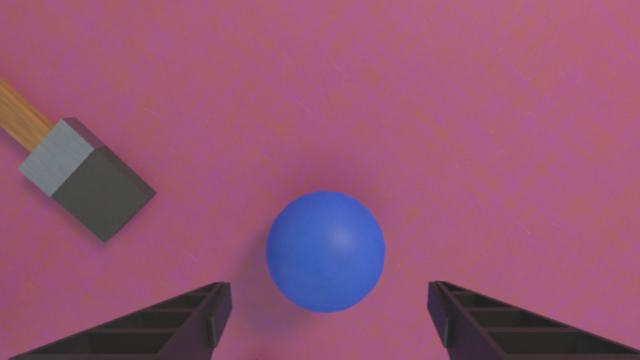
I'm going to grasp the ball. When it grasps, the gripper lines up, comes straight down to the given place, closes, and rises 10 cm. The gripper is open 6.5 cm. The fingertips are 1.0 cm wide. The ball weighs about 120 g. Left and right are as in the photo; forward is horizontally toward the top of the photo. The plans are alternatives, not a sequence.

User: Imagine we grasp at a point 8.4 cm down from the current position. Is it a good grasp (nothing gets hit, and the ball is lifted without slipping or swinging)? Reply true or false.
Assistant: false

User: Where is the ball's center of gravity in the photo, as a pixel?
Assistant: (325, 250)

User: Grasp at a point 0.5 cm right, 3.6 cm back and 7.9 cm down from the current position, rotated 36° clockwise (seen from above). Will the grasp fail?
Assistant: Yes.

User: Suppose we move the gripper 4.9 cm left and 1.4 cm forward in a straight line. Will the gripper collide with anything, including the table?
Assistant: No.

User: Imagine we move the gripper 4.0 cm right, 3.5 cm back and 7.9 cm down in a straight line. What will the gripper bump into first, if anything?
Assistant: The ball
